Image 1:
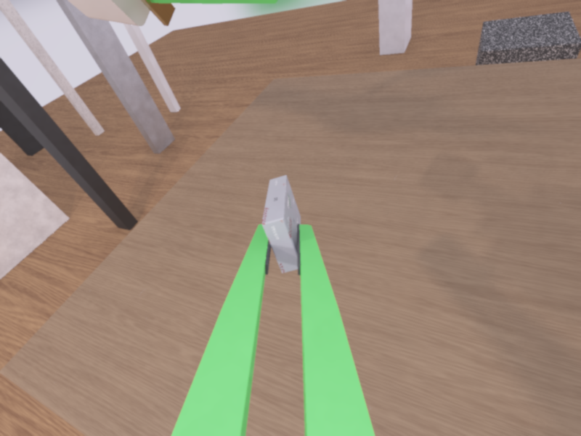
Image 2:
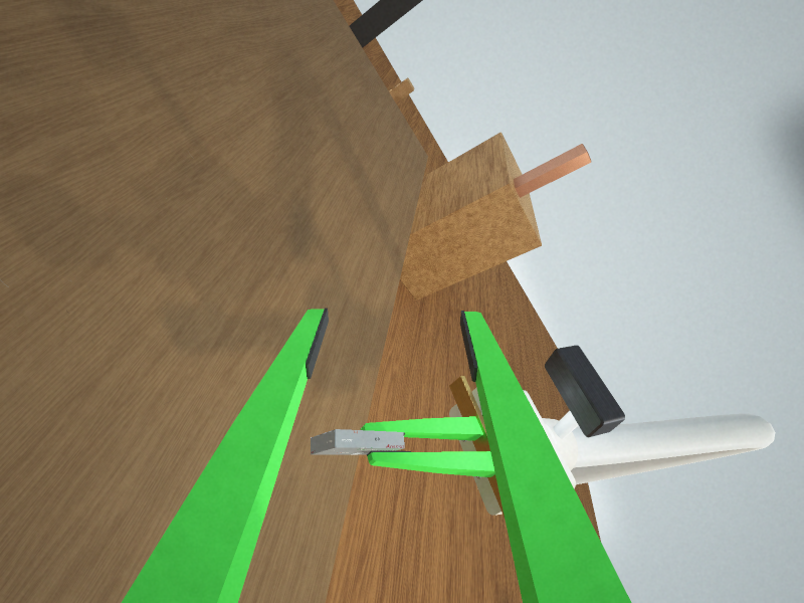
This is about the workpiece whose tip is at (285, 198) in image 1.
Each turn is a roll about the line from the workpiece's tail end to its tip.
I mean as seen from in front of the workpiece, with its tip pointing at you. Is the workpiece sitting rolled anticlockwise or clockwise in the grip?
clockwise
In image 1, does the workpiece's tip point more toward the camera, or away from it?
away
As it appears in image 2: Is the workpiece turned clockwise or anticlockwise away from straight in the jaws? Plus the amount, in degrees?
clockwise, 18.3°
